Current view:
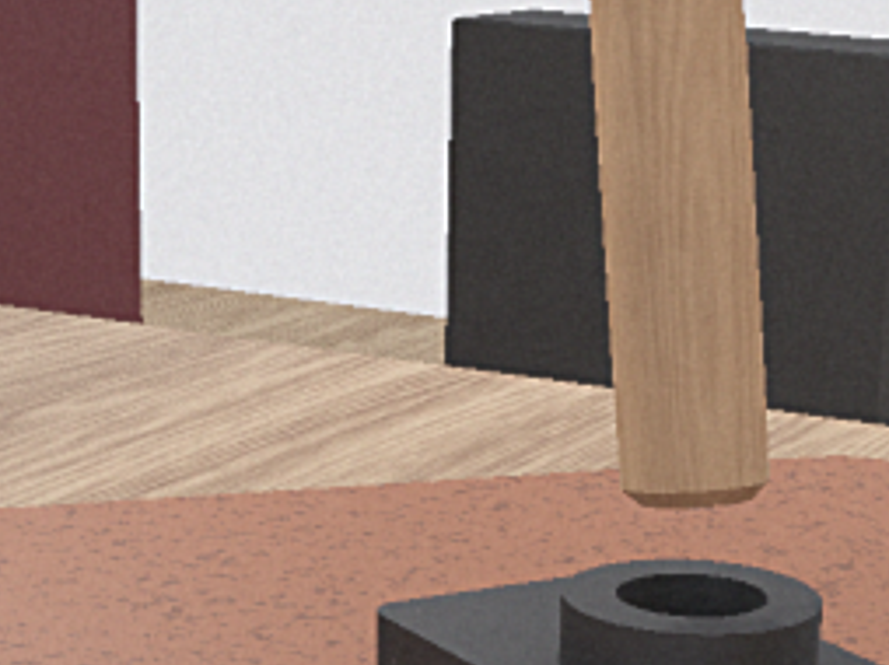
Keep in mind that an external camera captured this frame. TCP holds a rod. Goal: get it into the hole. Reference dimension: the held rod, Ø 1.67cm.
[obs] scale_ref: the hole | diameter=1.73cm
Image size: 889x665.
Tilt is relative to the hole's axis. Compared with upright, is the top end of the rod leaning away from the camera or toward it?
away

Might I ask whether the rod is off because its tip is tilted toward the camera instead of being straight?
Yes

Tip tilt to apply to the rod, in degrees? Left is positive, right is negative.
+6°
